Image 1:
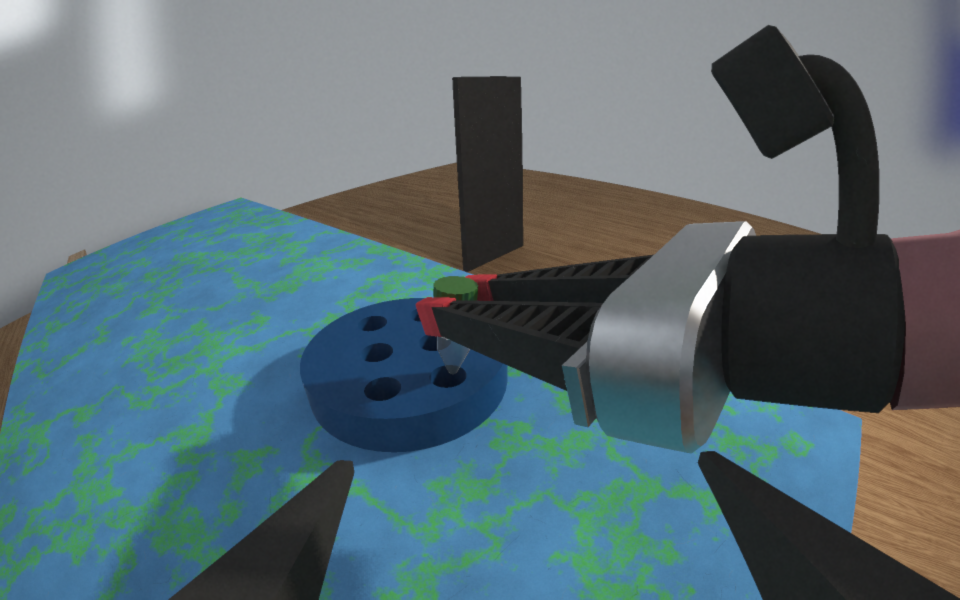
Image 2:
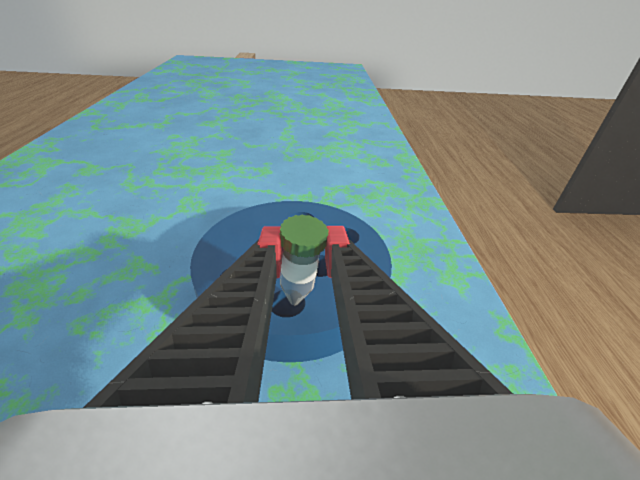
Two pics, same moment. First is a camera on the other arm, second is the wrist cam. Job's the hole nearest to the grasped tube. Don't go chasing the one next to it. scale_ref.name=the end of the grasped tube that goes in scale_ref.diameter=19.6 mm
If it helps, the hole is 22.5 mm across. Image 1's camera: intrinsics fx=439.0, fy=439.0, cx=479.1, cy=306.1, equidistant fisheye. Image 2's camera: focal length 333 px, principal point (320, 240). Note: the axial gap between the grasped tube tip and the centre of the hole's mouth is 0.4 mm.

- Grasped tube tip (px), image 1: (452, 372)
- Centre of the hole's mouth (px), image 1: (448, 376)
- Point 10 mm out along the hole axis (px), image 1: (446, 362)
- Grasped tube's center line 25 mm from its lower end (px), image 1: (453, 336)
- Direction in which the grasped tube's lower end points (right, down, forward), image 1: [-0.06, 0.89, 0.45]
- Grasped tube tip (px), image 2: (294, 302)
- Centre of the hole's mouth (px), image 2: (287, 302)
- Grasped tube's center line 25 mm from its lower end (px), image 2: (298, 274)
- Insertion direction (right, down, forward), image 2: [-0.05, 0.78, 0.62]
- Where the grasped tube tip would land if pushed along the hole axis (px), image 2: (294, 302)
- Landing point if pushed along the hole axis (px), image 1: (452, 372)
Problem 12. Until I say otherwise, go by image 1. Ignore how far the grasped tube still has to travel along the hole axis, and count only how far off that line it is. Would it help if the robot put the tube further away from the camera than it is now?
No
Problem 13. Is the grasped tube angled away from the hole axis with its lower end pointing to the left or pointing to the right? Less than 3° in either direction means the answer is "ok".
Left
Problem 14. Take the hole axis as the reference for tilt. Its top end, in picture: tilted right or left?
right
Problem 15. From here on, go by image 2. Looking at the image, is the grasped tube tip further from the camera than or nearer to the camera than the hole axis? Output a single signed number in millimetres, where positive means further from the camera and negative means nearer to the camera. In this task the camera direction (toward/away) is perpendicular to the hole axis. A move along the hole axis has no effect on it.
0
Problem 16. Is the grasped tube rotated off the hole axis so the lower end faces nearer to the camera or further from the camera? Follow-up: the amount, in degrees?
3° further
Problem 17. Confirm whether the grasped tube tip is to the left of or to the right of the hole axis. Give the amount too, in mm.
4 mm right
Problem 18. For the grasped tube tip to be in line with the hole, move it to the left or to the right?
Left
